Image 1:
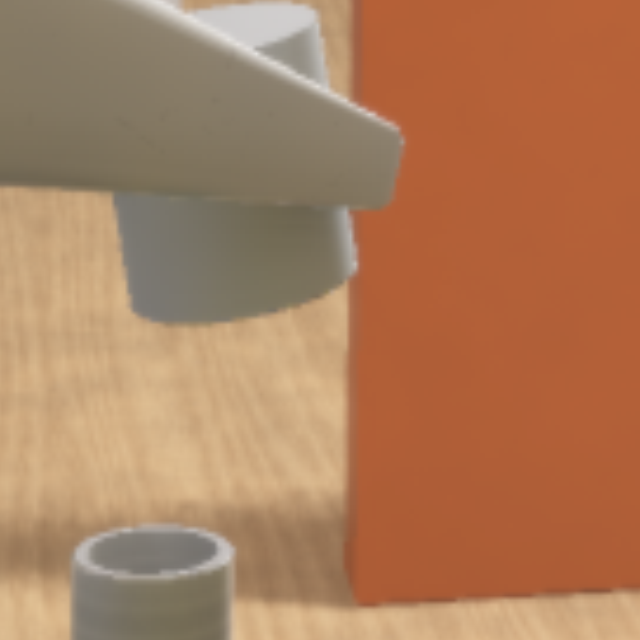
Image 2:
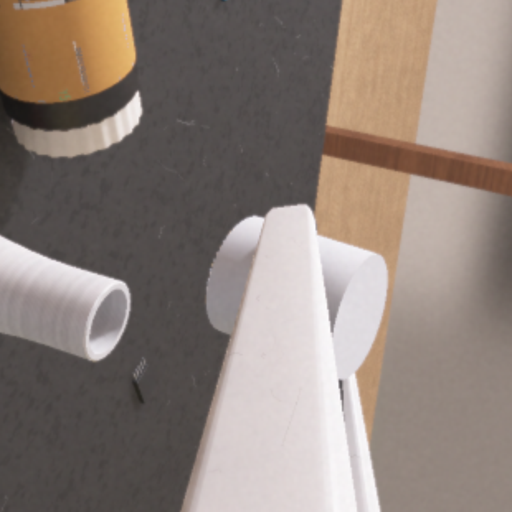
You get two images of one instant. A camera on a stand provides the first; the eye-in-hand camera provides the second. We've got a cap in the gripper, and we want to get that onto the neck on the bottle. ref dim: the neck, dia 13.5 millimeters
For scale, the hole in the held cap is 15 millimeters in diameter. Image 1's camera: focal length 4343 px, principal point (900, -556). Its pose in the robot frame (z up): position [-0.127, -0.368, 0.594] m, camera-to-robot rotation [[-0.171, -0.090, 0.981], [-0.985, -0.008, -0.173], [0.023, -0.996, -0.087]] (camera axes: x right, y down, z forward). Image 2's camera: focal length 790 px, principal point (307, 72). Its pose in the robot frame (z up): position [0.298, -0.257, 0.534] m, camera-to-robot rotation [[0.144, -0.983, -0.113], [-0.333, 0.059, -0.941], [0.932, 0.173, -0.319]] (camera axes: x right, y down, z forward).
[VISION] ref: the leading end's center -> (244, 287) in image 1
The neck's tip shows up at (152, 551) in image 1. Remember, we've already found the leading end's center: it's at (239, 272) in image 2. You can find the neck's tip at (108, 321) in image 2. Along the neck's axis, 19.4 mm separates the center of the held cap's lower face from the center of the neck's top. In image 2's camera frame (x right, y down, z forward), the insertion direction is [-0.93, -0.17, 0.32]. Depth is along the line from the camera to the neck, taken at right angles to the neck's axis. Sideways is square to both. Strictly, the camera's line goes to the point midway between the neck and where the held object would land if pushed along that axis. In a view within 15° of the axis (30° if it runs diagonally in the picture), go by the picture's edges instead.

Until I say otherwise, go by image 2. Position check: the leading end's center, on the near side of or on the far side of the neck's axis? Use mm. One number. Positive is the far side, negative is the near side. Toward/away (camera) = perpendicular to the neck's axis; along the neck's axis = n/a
2

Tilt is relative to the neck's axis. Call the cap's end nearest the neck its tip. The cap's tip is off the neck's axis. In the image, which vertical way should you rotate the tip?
Down

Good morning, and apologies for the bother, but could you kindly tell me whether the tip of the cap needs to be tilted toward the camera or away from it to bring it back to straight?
Toward

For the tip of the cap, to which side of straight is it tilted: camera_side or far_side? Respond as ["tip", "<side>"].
["tip", "far_side"]
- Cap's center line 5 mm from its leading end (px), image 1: (235, 232)
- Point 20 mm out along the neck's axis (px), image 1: (154, 321)
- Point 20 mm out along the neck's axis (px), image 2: (213, 354)
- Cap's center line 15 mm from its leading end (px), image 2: (316, 300)
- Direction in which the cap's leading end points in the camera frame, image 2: [-0.87, -0.18, 0.47]
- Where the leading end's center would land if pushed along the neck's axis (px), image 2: (141, 245)
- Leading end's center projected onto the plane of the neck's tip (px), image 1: (242, 503)

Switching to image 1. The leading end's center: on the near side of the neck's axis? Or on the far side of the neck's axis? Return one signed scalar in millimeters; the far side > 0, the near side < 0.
12
